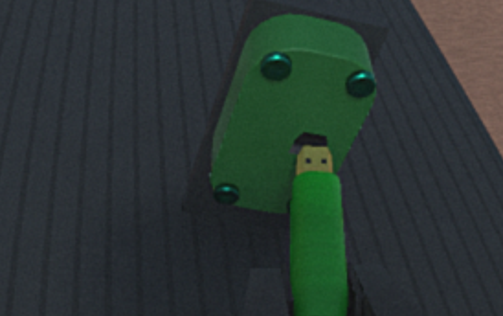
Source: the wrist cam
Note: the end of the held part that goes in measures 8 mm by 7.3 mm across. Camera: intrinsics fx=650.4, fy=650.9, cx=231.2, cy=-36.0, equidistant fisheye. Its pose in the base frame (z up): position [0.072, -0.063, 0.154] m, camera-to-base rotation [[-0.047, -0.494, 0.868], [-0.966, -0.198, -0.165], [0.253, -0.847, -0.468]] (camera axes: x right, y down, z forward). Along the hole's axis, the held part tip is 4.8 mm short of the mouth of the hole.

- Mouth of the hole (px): [310, 145]
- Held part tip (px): [314, 158]
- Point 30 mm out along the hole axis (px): [319, 243]
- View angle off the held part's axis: 39 degrees
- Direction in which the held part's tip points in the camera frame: [0.08, -0.37, 0.93]
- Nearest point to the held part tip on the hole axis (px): [311, 159]
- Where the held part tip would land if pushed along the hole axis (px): [312, 143]
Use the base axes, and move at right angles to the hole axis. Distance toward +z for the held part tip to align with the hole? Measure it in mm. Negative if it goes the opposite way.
-0.5
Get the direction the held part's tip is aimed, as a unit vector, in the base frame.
[0.98, -0.16, -0.10]
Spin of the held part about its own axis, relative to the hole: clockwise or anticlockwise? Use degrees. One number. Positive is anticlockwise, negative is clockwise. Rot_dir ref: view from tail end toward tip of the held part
+15
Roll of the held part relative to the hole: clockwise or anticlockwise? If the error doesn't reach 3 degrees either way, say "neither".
Anticlockwise
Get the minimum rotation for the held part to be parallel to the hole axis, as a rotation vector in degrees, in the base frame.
[0, -6, 5]
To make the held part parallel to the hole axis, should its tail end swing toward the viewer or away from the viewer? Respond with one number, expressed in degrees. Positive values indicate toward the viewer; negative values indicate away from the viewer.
-7
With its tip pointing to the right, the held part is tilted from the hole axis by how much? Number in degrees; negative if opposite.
+3
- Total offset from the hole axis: 0.7 mm
